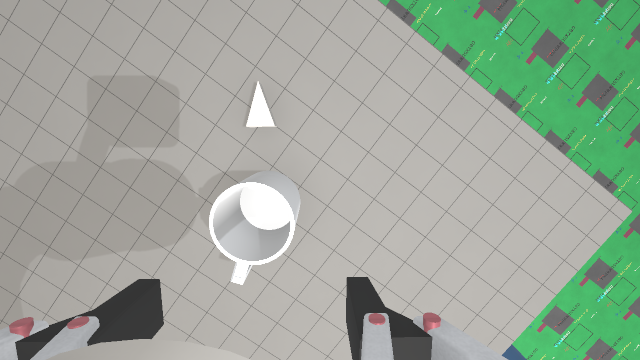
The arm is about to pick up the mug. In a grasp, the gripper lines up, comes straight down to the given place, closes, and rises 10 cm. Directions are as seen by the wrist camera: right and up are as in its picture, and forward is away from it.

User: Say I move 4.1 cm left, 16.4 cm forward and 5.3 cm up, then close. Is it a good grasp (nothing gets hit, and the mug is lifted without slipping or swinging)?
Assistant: No

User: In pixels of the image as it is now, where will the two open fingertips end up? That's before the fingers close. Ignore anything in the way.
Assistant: (215, 173) and (288, 173)

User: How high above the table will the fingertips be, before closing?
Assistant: 5.6 cm
